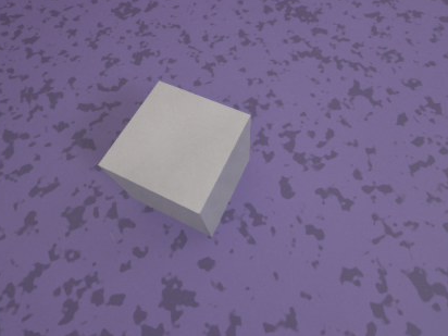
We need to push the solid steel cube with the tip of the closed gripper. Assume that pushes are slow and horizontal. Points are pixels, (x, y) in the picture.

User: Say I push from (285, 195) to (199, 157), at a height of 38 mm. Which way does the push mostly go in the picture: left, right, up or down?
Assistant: left

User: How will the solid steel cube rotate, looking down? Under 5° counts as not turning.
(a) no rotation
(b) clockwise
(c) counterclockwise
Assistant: a
